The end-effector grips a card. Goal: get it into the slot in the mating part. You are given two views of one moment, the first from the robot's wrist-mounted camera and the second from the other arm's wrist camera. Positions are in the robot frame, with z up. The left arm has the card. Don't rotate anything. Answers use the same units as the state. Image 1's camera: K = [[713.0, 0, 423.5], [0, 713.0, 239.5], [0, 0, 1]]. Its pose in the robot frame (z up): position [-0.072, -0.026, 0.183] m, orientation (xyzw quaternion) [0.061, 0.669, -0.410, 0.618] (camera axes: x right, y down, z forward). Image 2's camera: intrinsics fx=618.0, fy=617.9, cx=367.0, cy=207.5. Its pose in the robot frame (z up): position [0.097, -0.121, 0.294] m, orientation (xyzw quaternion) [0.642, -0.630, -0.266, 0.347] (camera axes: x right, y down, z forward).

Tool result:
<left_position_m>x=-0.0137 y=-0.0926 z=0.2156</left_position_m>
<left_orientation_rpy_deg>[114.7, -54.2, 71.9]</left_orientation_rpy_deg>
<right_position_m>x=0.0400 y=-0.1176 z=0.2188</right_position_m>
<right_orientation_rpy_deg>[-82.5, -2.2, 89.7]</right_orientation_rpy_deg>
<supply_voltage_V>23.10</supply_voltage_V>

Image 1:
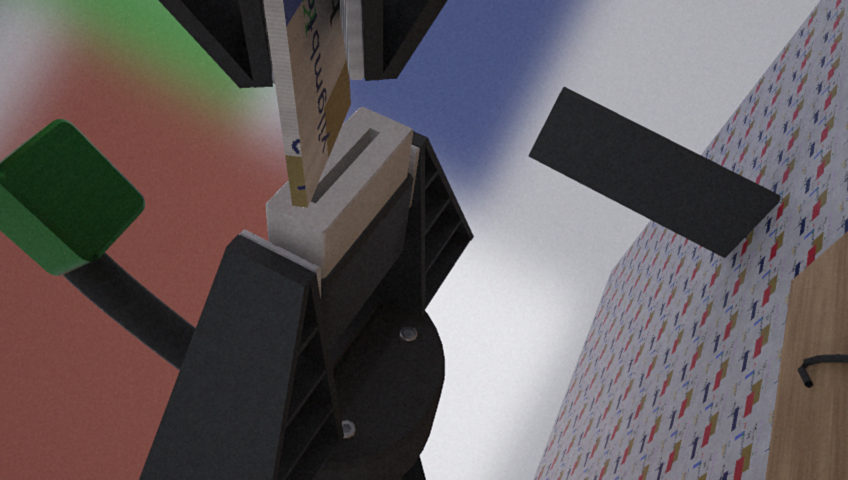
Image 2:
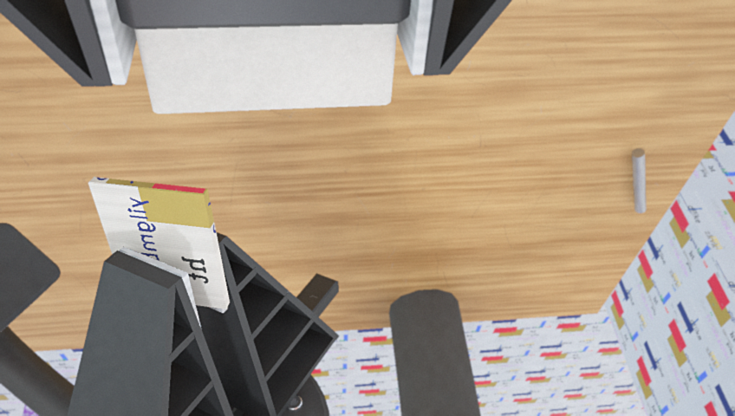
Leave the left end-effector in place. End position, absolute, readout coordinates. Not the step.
x=-0.0137 y=-0.0926 z=0.2156
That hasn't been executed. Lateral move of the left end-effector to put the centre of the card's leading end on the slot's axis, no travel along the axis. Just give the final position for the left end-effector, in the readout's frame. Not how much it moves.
x=-0.0123 y=-0.1188 z=0.2260
